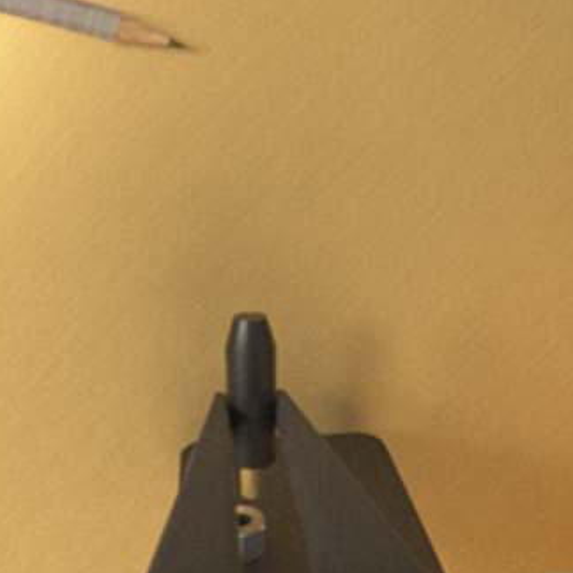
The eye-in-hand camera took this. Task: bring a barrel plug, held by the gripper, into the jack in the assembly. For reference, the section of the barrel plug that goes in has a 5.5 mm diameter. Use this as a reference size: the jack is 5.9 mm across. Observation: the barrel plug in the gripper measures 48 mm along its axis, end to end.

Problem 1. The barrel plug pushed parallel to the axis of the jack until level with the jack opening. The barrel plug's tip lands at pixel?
(252, 496)

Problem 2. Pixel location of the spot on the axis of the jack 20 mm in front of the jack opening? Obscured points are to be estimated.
(239, 450)

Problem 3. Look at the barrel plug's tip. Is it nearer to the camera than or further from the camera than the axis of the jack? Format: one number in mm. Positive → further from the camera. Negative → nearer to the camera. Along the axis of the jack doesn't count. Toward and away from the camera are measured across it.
10.2

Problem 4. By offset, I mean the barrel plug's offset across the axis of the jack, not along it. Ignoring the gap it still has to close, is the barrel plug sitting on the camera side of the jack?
No

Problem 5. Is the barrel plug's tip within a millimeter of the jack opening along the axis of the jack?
Yes

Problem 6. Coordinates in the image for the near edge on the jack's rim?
(240, 527)

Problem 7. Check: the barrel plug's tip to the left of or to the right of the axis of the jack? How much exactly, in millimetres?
Right, 3.0 mm

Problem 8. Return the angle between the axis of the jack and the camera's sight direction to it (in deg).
53.5°

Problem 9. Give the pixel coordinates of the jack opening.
(240, 519)

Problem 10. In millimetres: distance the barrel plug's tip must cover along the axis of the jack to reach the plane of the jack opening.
0.3 mm

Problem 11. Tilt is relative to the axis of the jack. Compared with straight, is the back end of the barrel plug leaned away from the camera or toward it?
Away from the camera

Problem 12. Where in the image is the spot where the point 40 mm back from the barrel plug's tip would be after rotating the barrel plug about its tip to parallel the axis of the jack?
(250, 352)

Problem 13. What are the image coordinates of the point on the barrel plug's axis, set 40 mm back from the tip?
(250, 349)
